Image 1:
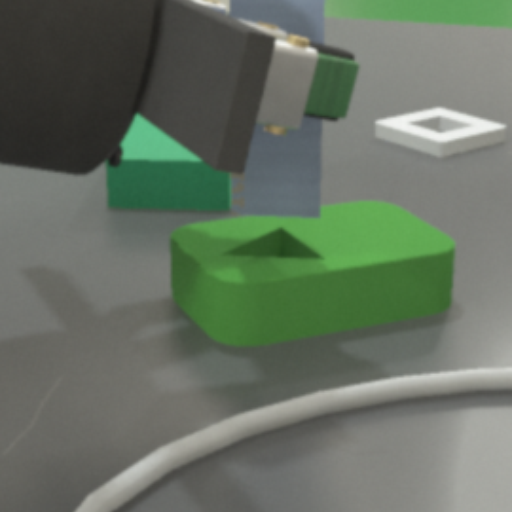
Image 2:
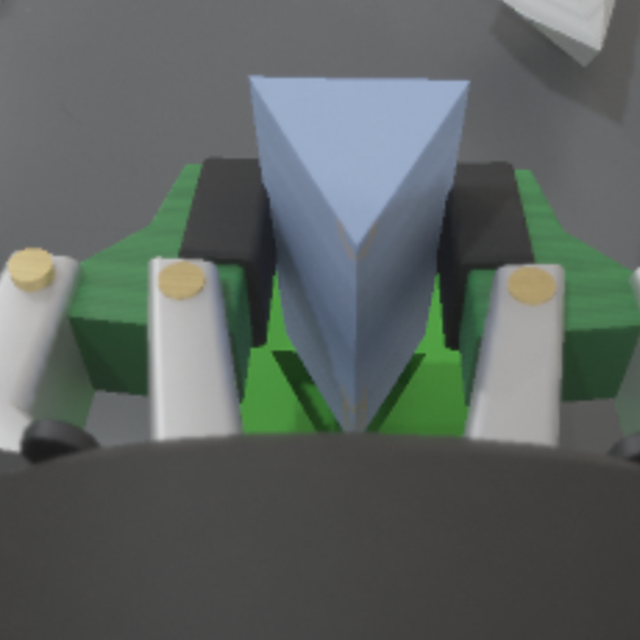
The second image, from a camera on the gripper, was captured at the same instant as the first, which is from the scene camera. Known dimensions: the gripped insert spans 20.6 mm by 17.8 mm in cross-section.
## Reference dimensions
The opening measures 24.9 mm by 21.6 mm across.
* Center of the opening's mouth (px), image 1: (275, 246)
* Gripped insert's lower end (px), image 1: (278, 208)
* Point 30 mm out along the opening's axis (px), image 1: (276, 123)
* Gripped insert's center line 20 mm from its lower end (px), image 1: (278, 124)
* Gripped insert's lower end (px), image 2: (354, 370)
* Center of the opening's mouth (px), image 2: (347, 393)
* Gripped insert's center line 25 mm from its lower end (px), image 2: (356, 294)
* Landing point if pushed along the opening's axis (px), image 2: (354, 393)
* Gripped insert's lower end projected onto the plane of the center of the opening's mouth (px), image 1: (277, 248)

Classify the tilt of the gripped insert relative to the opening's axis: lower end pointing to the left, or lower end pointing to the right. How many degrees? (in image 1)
0°

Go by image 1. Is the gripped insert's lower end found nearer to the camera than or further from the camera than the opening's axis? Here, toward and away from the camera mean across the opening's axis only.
Nearer

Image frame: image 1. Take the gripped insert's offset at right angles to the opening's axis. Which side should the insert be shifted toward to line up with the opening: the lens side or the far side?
the far side

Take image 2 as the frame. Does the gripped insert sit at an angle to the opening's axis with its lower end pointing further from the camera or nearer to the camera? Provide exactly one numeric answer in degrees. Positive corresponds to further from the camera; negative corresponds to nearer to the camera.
0
